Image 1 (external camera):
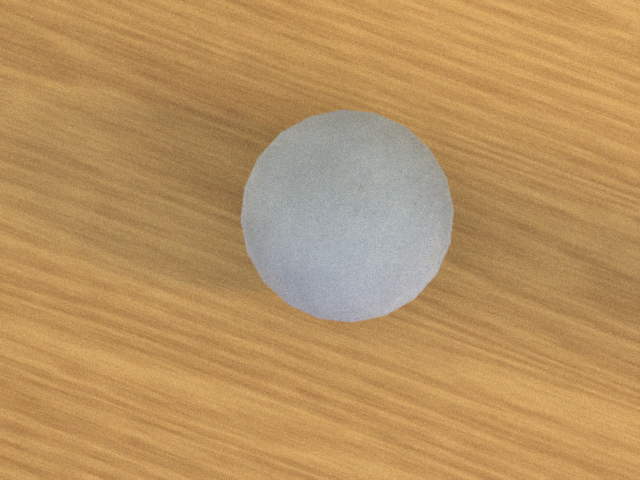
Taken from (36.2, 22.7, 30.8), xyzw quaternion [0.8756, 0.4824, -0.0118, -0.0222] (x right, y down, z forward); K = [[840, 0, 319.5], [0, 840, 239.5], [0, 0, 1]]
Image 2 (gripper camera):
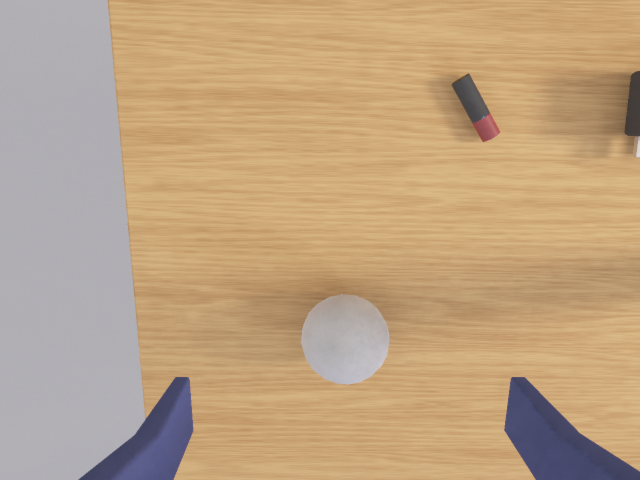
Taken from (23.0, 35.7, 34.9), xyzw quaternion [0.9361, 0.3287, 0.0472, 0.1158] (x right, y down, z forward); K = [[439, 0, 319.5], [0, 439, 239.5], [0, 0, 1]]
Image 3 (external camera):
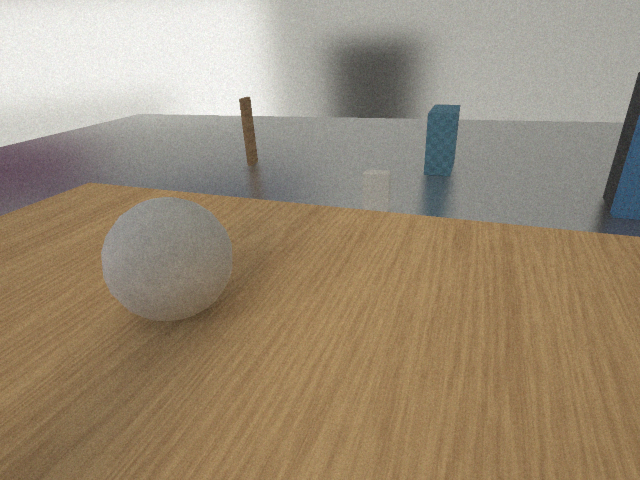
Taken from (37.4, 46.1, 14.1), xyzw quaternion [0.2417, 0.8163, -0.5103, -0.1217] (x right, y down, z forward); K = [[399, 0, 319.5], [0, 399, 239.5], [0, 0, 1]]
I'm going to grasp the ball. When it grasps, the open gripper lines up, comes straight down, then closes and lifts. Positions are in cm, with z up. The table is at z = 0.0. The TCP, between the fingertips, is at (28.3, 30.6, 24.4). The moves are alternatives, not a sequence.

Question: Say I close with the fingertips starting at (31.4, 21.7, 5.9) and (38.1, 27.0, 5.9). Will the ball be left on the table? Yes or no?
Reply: Yes

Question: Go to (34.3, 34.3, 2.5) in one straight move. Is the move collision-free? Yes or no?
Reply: Yes

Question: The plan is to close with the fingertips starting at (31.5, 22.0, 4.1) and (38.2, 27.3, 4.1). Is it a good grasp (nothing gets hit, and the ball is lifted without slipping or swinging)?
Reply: Yes.
